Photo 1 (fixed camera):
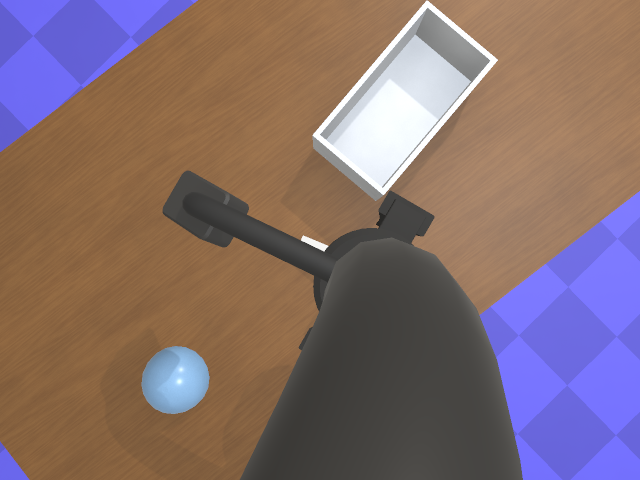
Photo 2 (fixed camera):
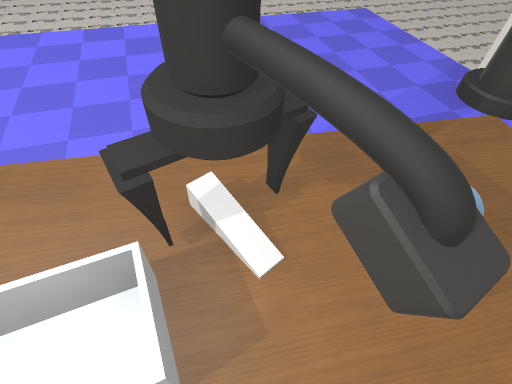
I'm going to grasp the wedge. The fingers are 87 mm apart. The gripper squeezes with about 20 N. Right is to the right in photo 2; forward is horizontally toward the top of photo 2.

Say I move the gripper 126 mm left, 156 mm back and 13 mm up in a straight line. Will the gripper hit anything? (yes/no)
yes
